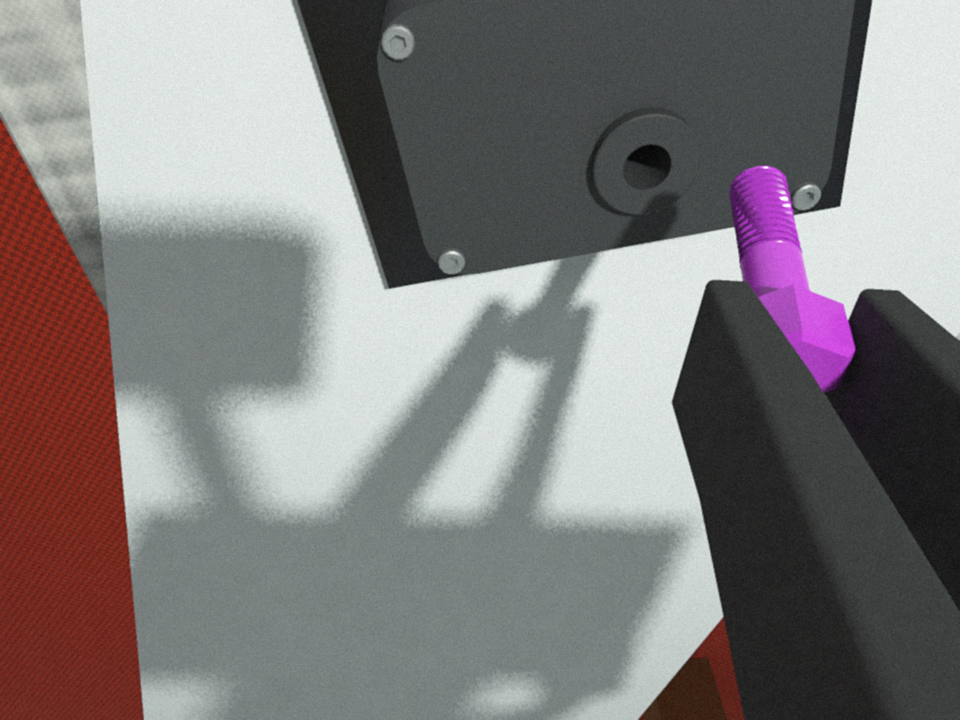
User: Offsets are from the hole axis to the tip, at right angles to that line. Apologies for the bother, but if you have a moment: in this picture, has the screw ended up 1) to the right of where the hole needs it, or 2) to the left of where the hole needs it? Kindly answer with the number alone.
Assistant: 1
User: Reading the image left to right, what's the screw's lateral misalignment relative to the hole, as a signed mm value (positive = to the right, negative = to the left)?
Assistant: +12.1 mm
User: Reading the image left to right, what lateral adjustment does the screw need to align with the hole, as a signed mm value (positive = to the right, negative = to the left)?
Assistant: -12.1 mm
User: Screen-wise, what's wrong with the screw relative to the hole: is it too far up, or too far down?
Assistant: It's too far up on the screen.
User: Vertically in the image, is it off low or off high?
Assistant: High
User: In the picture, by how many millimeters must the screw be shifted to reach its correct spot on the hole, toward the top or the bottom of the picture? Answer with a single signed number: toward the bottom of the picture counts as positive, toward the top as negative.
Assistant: +9.5 mm
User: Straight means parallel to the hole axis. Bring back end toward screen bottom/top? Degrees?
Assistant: Toward screen top, 13°
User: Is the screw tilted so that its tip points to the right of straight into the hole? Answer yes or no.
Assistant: yes
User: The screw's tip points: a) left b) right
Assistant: b
